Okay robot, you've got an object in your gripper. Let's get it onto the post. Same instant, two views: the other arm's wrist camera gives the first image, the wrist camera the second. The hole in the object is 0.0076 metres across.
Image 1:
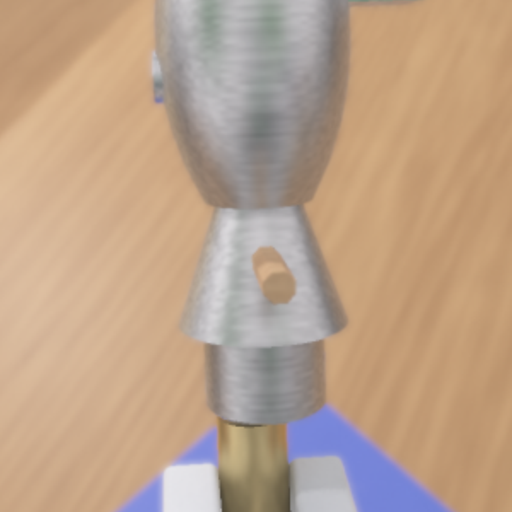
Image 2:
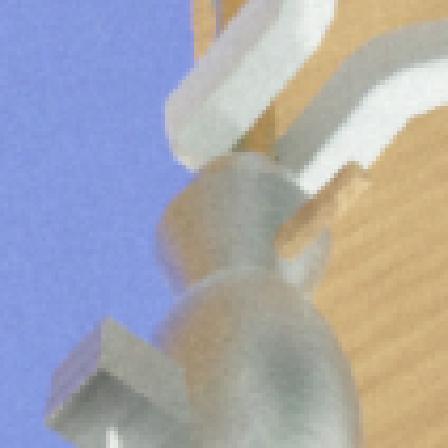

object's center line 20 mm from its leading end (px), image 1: (258, 197)
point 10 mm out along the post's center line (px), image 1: (247, 312)
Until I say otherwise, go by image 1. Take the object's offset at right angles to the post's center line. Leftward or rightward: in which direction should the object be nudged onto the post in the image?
Leftward
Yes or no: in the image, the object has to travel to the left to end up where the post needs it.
Yes
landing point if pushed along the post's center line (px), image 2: (242, 196)
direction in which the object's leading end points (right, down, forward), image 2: [-0.03, -0.44, 0.90]
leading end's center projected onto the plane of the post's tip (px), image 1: (266, 417)
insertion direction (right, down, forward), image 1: [0.04, 1.00, 0.05]
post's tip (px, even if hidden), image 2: (244, 213)
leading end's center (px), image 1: (266, 402)
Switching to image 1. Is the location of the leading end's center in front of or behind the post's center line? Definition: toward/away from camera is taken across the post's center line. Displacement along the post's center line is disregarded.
in front
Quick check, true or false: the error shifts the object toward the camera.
True
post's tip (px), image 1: (251, 412)
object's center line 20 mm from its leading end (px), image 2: (243, 320)
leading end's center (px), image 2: (242, 204)
